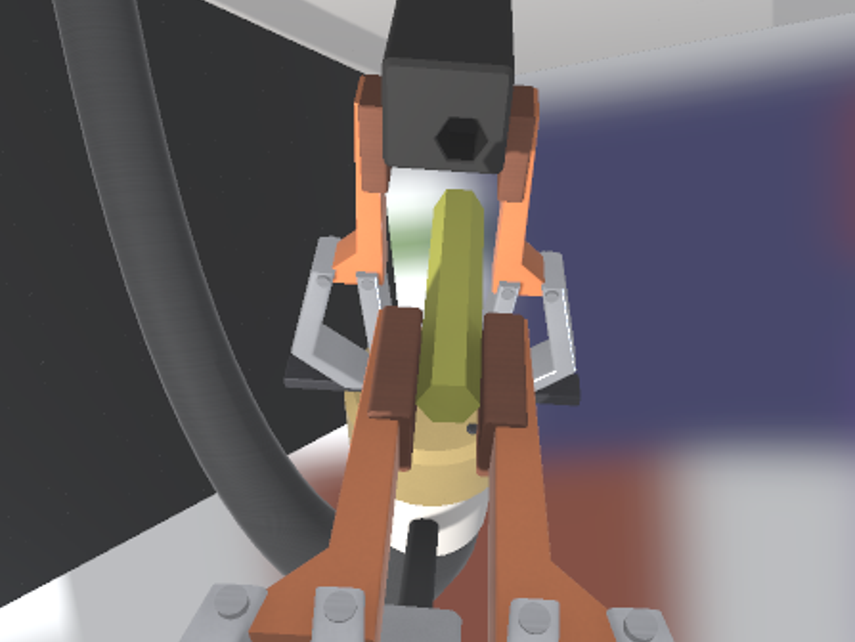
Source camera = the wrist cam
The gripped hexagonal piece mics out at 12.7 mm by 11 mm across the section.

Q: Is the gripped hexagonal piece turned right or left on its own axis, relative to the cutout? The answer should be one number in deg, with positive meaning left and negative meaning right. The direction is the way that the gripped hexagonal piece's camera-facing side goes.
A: +2

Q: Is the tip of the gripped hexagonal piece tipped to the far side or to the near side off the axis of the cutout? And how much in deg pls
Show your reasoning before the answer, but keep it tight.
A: If it were straight, the gripped hexagonal piece would be seen about 34° from end-on
It's seen about 34° from end-on
Its rear end leans 34 - 34 = 0°
Answer: 0 degrees

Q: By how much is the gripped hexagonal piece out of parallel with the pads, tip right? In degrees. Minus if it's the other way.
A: 0

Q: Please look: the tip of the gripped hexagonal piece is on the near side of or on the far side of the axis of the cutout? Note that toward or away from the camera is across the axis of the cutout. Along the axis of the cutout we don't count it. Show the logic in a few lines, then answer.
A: Tip at (458, 208), cutout at (462, 140)
Gap along the axis ≈ 19.6 mm
Pushed straight in, it lands at (461, 166)
Its miss has a component of 25.4 px to the far side
Scale that way ≈ 3.4 px/mm
Offset = 25.4 / 3.4 = 7.5 mm
Answer: Far side

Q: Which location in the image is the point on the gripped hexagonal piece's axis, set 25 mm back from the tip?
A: (455, 271)

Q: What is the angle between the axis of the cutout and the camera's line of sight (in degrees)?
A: 30

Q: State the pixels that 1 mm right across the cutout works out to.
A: 3.8

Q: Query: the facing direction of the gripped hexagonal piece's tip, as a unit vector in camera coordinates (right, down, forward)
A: [0.04, -0.74, 0.67]

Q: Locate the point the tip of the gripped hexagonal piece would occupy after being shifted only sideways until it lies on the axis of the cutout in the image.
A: (459, 182)
